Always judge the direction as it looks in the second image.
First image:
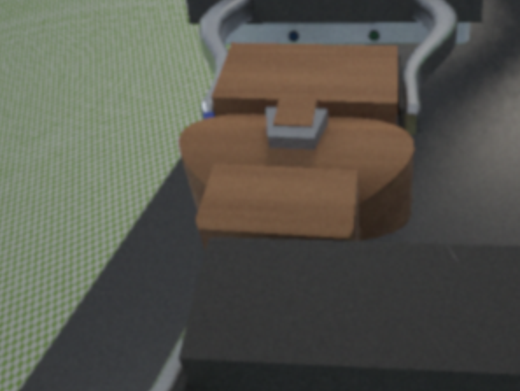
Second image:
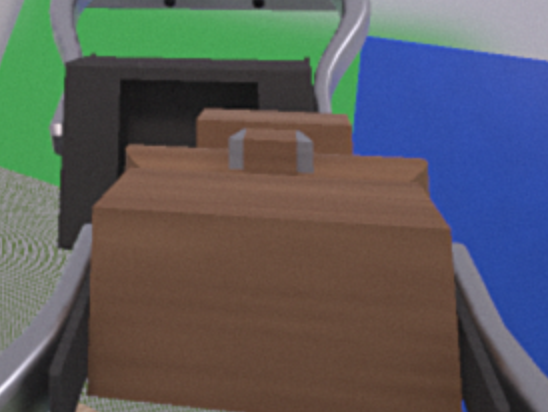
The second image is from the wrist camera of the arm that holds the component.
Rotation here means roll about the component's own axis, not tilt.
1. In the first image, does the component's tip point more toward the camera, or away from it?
toward
